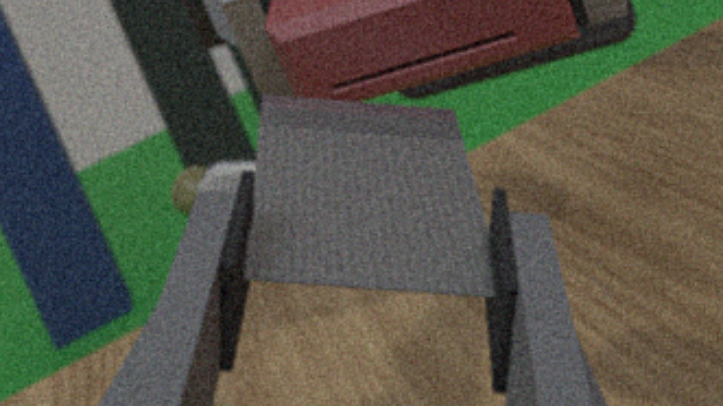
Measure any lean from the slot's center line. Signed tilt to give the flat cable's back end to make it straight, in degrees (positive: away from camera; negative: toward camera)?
+7.7°
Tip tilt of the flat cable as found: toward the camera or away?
As found, the tip is tilted 7.7° away from the camera.
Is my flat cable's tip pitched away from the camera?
Yes.
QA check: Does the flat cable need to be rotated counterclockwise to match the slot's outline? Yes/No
Yes
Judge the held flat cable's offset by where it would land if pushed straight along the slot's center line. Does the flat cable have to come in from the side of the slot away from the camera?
Yes
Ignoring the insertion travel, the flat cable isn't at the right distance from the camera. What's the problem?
It's too far from the camera.
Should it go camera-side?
Yes.
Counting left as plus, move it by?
-9.0 mm
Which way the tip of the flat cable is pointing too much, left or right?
It points too much to the left.
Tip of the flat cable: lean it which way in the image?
Right
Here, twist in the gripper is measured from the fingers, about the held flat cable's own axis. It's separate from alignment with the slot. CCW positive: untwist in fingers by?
+2.5°
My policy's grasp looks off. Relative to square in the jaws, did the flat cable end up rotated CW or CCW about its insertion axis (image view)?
CW
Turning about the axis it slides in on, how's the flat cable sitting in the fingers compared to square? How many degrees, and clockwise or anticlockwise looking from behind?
2.5 degrees clockwise
